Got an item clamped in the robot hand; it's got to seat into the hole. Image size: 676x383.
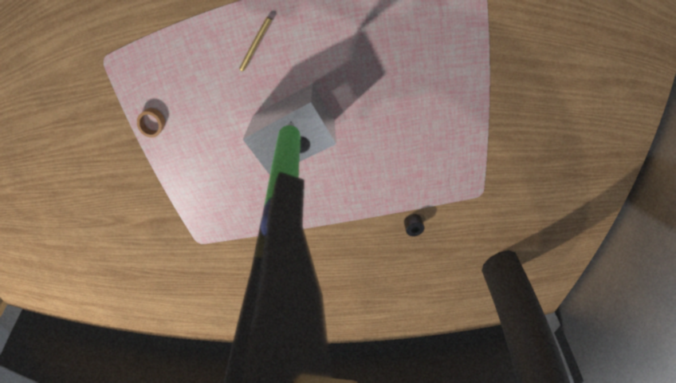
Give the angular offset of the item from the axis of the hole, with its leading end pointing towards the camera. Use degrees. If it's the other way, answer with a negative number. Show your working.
If it were straight, the item would be seen about 26° from end-on
It's seen about 18° from end-on
Its tail end leans 26 - 18 = 8° nearer to the camera, so its leading end points further from the camera
=> -8
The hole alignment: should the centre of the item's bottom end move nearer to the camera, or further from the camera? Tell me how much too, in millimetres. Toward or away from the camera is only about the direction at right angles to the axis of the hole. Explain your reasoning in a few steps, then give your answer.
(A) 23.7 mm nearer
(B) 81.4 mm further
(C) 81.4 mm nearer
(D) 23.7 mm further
Leading end at (291, 122), hole at (300, 144)
Gap along the axis ≈ 9.0 mm
Pushed straight in, it lands at (292, 117)
Its miss has a component of 25.8 px nearer to the camera
Scale that way ≈ 1.09 px/mm
Offset = 25.8 / 1.09 = 23.7 mm
=> D
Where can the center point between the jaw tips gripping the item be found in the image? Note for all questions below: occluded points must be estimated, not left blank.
(281, 200)
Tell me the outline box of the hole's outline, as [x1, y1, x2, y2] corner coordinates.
[291, 136, 310, 152]
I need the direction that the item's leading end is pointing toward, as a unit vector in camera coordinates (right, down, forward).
[-0.09, -0.50, 0.86]
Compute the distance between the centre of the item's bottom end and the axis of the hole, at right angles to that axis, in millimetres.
25.9 mm
